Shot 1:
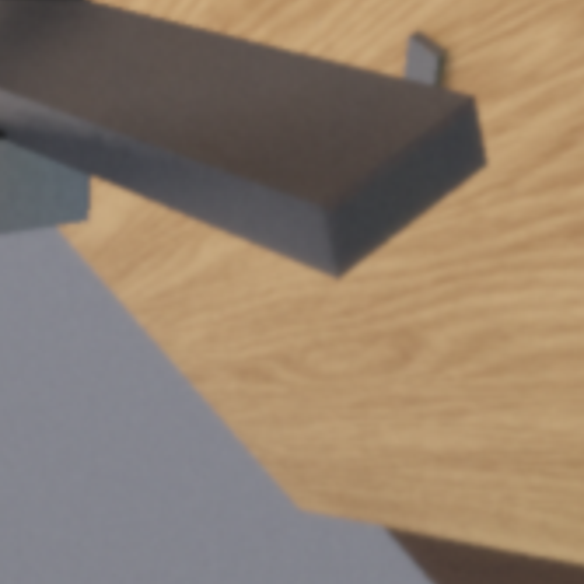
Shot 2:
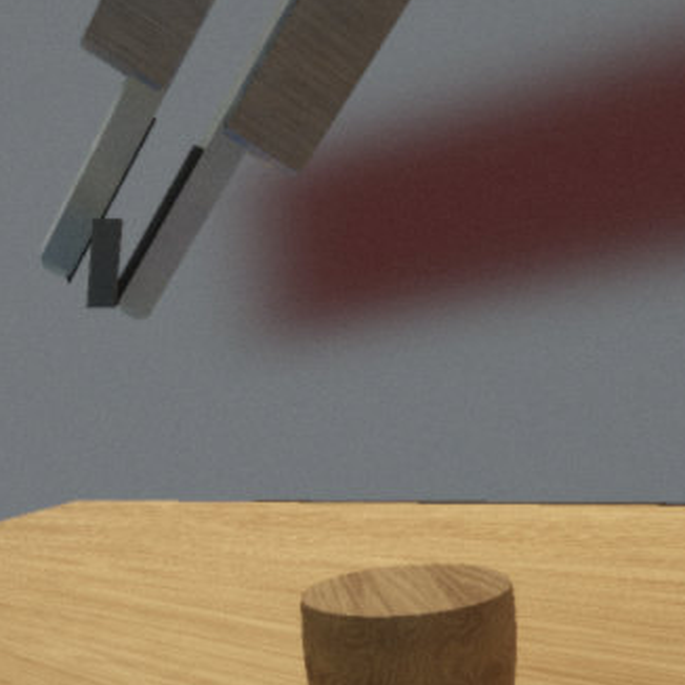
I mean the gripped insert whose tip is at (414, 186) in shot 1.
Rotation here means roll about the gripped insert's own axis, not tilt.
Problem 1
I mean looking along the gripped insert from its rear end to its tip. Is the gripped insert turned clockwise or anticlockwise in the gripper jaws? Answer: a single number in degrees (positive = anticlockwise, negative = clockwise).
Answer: -25

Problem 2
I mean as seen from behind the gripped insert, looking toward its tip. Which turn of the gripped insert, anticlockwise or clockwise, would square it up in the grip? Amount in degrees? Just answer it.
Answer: 25 degrees anticlockwise

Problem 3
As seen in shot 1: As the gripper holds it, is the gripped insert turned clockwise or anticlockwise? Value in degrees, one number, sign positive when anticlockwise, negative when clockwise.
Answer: 25

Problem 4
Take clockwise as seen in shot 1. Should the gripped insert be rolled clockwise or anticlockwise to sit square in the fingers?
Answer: clockwise
